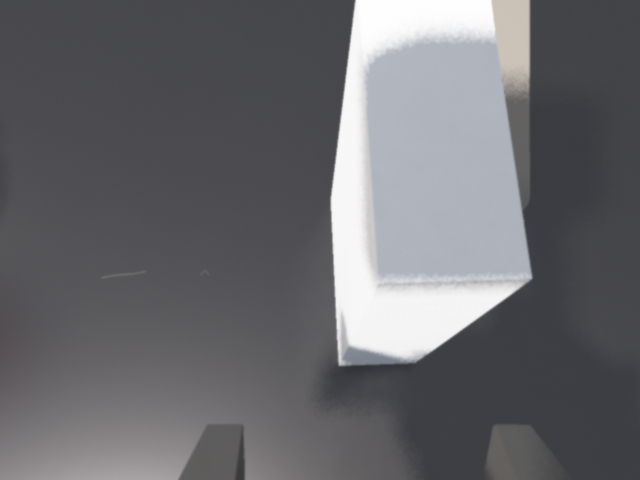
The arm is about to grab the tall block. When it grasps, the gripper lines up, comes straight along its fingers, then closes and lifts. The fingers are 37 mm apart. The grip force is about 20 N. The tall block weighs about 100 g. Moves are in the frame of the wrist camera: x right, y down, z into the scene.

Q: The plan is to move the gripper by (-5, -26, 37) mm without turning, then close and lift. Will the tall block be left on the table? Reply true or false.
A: true
